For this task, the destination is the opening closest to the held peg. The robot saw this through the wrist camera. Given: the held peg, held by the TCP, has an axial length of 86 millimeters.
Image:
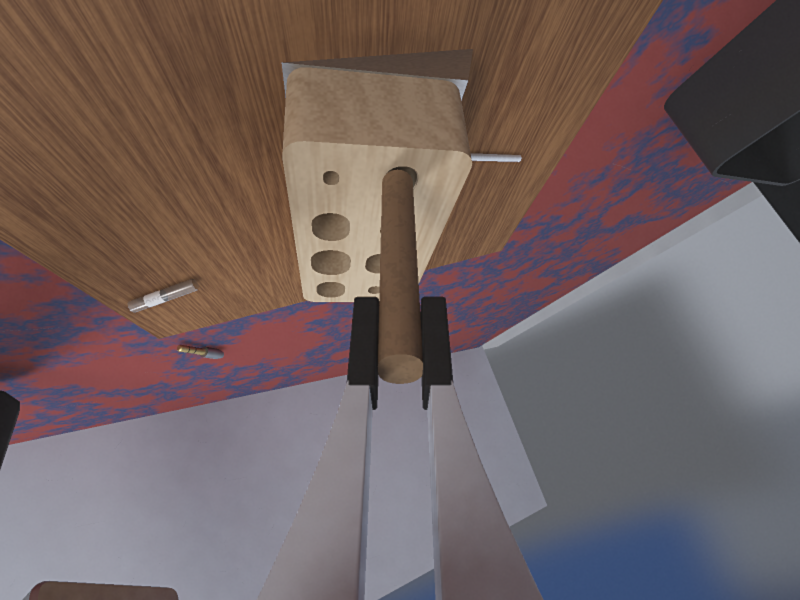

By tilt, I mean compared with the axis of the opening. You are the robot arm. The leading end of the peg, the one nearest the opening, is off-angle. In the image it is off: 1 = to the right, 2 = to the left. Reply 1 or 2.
1
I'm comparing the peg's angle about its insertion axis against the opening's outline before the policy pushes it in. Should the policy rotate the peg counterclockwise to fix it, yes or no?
No.
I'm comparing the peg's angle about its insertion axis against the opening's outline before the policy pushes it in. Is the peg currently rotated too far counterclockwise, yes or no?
Yes.
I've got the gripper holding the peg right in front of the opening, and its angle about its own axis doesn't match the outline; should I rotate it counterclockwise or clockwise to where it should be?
Rotate it 8° clockwise.
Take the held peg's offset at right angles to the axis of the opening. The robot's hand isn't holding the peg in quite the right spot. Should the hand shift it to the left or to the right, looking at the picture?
It should shift it to the right.
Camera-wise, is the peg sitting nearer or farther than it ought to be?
nearer
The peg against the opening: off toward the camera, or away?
toward the camera
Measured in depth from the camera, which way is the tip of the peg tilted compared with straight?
Away from the camera
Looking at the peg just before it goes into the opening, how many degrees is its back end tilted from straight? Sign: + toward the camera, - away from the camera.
+16°
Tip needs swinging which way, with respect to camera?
Toward the camera.
